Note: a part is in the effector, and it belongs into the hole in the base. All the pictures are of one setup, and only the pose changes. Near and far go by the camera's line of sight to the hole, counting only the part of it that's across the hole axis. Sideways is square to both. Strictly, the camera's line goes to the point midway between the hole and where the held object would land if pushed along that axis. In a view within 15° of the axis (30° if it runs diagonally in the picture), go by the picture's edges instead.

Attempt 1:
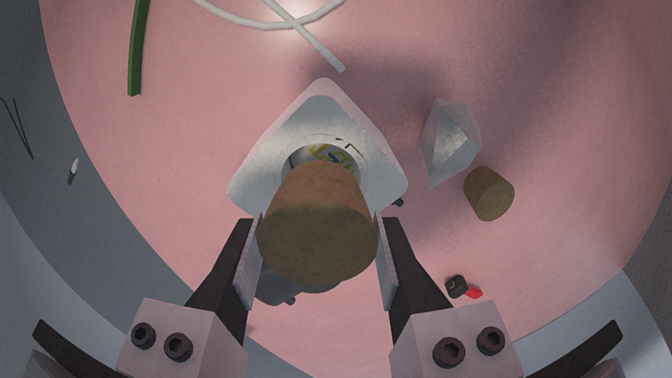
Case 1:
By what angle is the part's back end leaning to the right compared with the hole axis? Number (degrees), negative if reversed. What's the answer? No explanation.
0

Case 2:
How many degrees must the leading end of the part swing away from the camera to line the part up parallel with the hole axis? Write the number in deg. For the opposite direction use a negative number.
0

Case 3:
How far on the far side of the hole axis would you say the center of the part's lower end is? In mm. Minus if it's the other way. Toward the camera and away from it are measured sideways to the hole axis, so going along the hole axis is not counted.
0.0
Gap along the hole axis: 10.3 mm

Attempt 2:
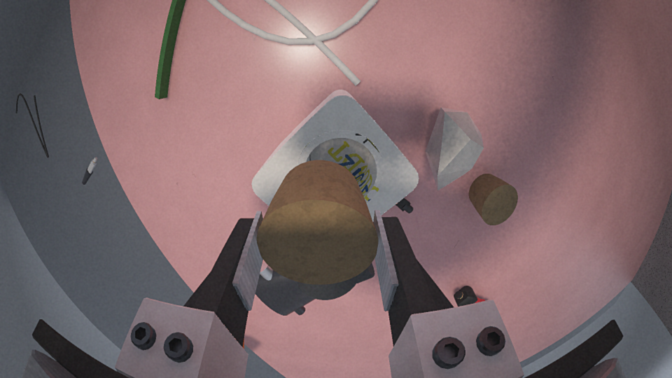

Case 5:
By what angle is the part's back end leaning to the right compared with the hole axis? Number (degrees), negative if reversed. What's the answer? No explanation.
2

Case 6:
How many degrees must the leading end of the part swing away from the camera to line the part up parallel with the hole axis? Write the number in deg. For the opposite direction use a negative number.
7
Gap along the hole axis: 20.5 mm

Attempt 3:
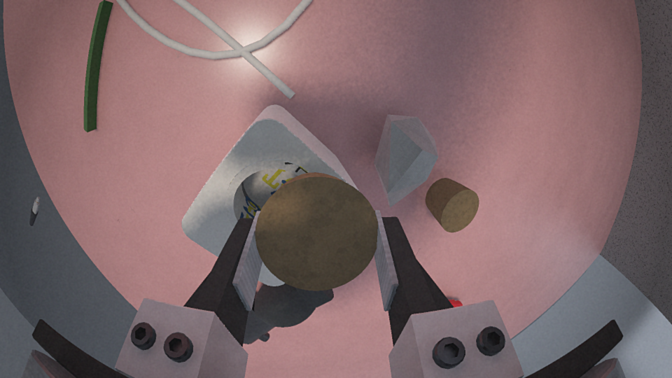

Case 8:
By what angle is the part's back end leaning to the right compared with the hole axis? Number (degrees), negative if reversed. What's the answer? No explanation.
-4

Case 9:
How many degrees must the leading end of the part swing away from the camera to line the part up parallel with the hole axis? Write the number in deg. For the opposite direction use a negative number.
-13
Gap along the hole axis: 4.4 mm

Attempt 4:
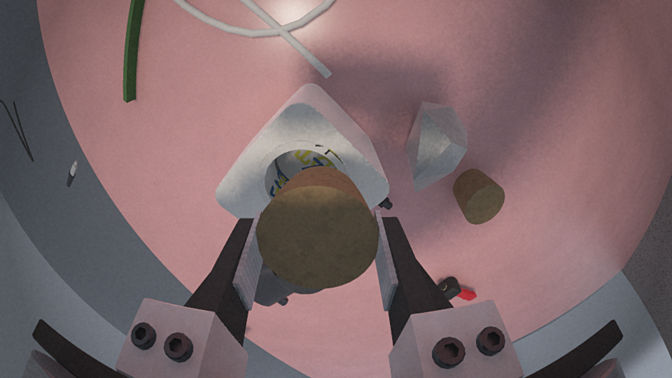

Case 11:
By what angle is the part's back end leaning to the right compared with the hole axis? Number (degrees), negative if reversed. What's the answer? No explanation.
-2

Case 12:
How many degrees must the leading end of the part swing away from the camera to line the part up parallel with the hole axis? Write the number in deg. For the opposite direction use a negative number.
-11
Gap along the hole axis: 12.0 mm

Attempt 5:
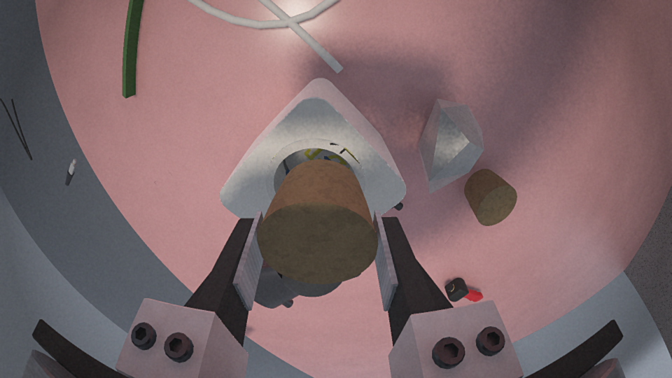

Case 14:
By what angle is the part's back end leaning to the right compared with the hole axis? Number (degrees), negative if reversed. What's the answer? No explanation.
-1

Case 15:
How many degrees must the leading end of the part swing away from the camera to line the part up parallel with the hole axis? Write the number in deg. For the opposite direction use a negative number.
1

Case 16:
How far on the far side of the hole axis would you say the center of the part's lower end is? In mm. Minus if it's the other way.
-0.7
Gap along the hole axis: 6.0 mm

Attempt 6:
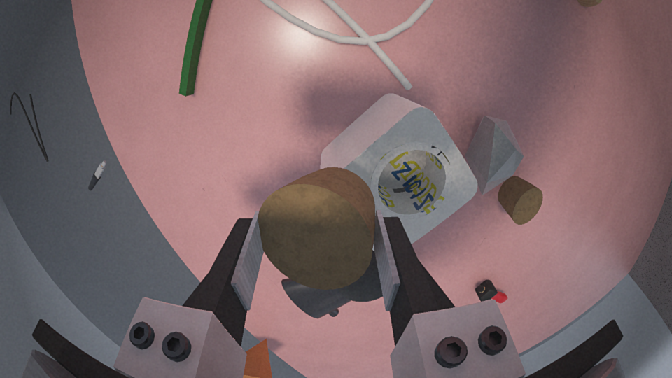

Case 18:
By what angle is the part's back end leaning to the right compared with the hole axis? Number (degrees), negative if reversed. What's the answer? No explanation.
-12

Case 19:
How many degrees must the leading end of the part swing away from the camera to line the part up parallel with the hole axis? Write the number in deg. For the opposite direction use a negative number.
-14

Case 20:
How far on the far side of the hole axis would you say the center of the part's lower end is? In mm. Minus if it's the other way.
-12.6
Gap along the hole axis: 15.7 mm

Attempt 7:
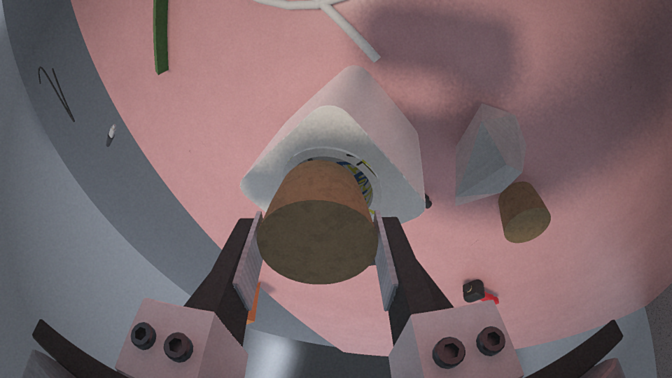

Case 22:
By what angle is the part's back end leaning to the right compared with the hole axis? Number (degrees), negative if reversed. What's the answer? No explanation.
10

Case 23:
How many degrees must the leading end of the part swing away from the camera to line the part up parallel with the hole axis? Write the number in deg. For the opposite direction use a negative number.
-14

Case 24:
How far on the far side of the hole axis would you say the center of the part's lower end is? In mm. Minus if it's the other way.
-0.6
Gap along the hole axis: 4.1 mm

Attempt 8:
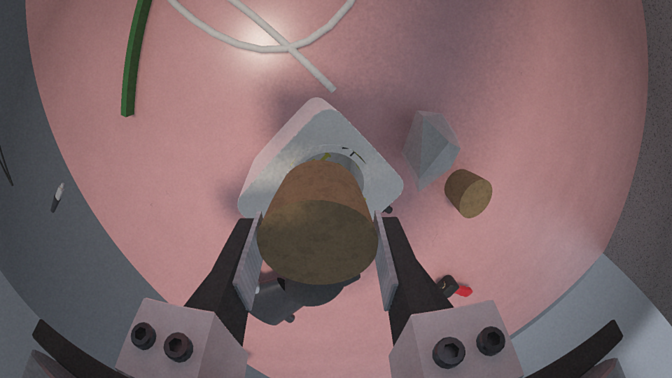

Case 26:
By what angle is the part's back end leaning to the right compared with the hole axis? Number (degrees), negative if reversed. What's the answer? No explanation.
-9

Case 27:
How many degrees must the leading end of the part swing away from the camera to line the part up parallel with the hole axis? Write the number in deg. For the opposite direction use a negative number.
4

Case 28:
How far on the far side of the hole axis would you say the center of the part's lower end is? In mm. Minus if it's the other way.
-6.5
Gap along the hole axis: 17.1 mm
